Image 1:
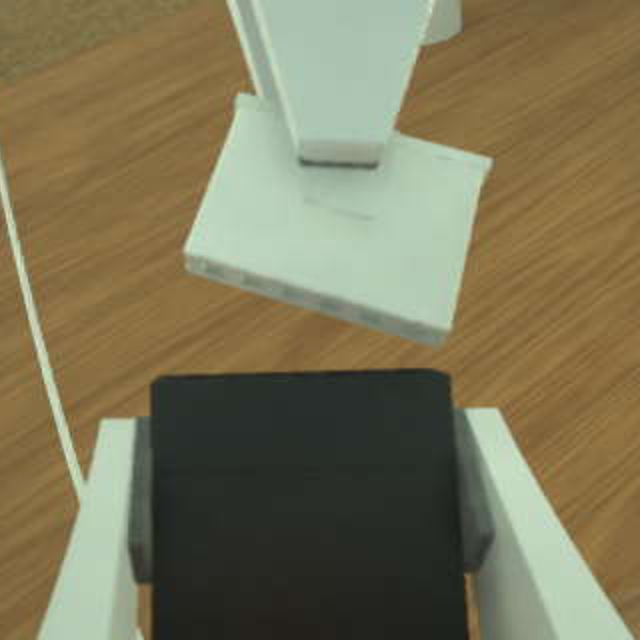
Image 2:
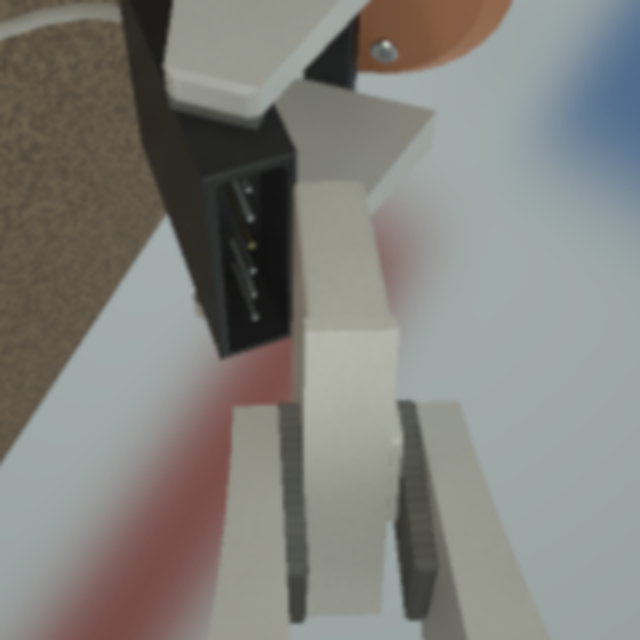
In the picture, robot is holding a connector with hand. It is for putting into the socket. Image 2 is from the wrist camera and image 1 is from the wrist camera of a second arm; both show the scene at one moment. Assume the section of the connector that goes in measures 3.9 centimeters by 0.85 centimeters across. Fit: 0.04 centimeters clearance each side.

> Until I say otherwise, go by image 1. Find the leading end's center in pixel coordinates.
x=311, y=300
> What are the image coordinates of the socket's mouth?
x=297, y=373
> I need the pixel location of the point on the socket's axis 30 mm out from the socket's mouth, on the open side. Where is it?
x=289, y=175
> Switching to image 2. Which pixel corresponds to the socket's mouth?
x=255, y=267
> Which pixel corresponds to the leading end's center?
x=325, y=311
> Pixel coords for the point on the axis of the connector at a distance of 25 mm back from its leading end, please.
x=343, y=459
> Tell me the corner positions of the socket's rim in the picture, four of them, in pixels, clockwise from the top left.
x=214, y=185, x=287, y=164, x=289, y=334, x=229, y=353
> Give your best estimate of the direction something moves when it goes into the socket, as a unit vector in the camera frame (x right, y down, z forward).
[-0.34, -0.68, 0.65]
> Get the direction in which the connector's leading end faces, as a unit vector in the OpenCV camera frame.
[-0.03, -0.45, 0.89]
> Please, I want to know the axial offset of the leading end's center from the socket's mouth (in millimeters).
10.5 mm
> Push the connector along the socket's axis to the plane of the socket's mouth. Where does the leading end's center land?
x=296, y=246
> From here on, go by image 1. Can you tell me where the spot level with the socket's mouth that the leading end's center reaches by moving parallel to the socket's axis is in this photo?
x=314, y=375
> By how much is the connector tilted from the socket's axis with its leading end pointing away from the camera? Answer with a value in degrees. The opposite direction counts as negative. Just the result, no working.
-19
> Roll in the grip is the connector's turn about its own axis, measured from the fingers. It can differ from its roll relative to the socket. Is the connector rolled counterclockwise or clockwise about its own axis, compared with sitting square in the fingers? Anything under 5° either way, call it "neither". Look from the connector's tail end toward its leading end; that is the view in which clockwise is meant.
neither
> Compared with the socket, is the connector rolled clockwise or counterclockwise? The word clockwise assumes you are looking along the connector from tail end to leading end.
Clockwise
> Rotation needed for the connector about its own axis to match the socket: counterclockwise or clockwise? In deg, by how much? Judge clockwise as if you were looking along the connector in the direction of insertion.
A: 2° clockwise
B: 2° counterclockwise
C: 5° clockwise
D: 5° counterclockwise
D
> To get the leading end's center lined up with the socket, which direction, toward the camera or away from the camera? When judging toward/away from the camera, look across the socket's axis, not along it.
Away
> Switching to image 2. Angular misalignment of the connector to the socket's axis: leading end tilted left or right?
Right
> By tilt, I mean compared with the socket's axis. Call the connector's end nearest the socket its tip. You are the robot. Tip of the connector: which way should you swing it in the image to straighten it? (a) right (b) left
b
